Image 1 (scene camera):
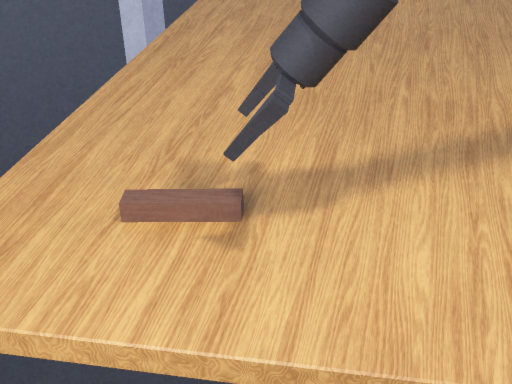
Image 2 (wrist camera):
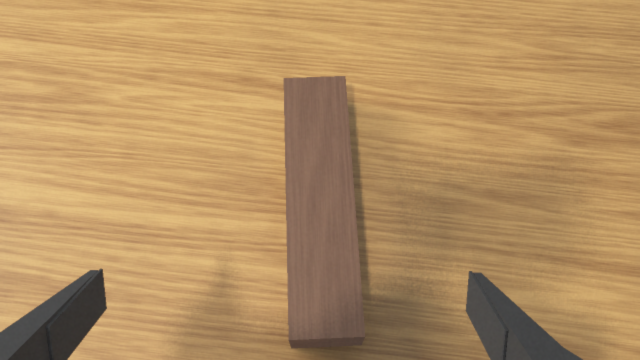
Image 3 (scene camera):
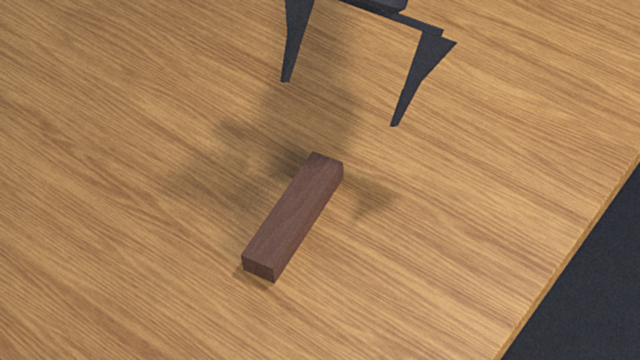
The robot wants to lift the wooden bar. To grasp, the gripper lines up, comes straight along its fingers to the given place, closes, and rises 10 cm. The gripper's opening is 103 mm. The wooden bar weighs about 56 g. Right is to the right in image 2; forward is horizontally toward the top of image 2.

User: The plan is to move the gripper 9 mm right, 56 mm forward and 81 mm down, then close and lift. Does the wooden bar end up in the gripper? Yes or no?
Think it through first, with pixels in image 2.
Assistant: Open fingertips: (206, 211) and (431, 212)
Their height above the table: 19 mm
Way in: clear.
The fingers overlap it by 10 mm from their tips.
Width at the pads: 31 mm
Once gripped, the pads press on it head-on.
Weight: about 56 g
Center of mass: (320, 203)
The pads can hold that.
Answer: Yes

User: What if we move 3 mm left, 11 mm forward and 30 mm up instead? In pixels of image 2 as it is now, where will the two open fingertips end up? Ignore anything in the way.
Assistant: (57, 212) and (479, 214)

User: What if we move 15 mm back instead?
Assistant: (96, 341) and (473, 344)

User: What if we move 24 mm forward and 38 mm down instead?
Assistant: (151, 250) and (435, 252)

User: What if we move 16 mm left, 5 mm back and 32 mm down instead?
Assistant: (89, 325) and (398, 327)

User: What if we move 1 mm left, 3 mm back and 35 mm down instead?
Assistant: (137, 322) and (440, 324)
